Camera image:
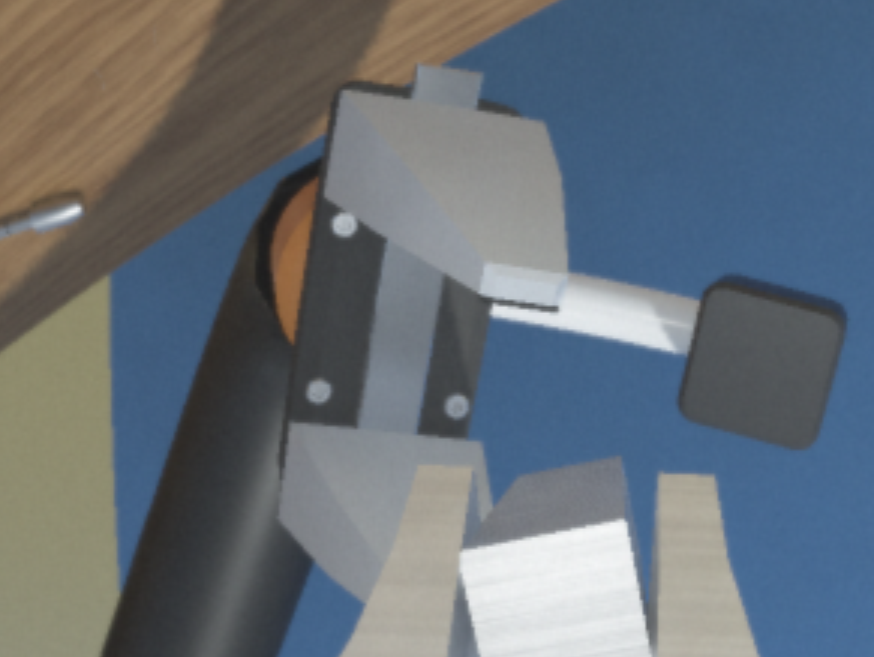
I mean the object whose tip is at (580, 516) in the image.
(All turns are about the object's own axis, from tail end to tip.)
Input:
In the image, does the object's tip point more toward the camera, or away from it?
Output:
Away
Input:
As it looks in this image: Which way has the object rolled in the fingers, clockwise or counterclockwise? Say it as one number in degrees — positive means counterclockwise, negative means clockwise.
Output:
13
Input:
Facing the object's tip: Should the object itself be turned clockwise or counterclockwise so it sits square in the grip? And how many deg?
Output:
Counterclockwise, 13°
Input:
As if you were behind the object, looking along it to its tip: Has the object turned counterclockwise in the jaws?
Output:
Yes
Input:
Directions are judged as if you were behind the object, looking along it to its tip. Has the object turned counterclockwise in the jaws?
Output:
Yes
